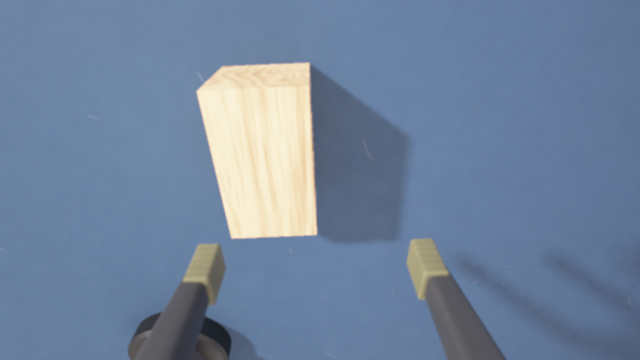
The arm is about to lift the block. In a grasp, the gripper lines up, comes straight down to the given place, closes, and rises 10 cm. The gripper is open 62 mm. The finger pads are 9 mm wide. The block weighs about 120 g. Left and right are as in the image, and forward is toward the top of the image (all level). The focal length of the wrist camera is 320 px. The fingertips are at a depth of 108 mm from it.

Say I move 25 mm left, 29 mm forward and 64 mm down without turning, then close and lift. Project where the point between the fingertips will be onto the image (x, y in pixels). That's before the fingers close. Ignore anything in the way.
(260, 106)

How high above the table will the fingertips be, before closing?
44 mm

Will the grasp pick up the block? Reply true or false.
true

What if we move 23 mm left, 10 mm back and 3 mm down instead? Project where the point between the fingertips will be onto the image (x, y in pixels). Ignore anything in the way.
(252, 269)

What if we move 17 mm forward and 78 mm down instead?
(314, 121)

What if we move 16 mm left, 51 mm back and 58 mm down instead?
(287, 246)

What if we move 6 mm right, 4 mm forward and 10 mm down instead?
(333, 225)

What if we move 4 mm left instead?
(304, 254)

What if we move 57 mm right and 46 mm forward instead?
(529, 123)

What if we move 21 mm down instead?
(315, 215)
